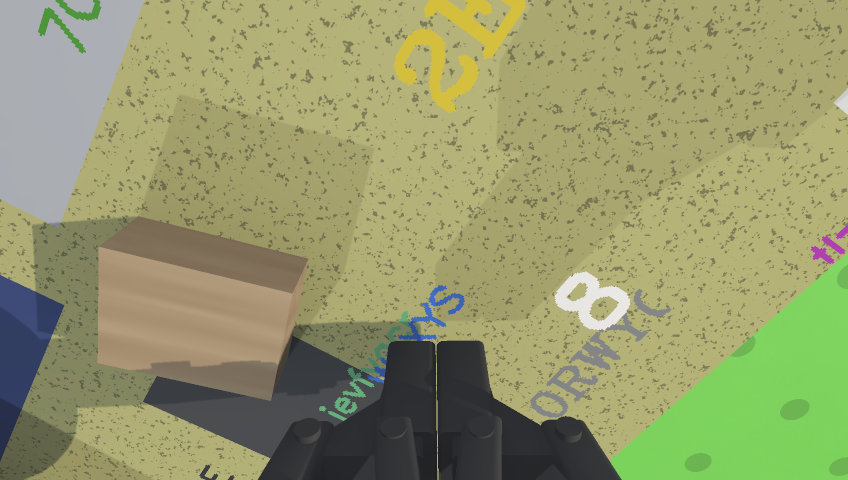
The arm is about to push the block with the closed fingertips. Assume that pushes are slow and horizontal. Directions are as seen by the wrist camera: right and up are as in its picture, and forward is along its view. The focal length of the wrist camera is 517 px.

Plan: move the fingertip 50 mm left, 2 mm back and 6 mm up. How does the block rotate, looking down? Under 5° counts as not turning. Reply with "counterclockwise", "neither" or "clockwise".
clockwise

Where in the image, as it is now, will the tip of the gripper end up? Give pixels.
[211, 343]
